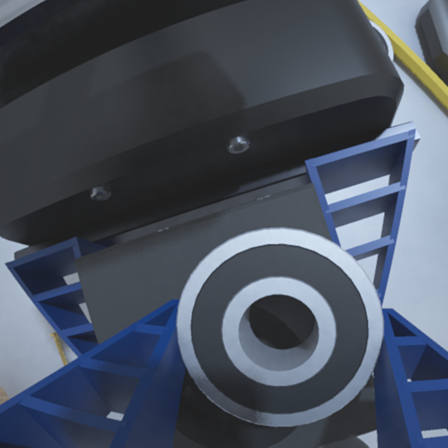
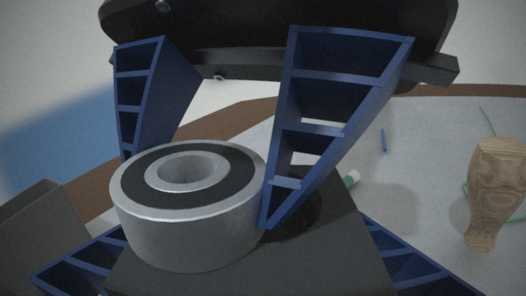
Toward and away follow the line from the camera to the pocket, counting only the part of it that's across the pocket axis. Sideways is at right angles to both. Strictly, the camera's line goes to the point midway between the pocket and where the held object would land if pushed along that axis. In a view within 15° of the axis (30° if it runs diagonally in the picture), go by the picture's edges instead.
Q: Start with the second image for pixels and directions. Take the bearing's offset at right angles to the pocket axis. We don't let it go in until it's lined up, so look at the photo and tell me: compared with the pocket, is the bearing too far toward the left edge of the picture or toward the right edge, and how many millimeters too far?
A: Toward the left edge, 17.8 mm
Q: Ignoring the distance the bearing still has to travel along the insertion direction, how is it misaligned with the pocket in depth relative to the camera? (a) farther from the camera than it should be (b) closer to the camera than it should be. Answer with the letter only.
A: b
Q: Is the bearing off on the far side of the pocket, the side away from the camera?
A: No
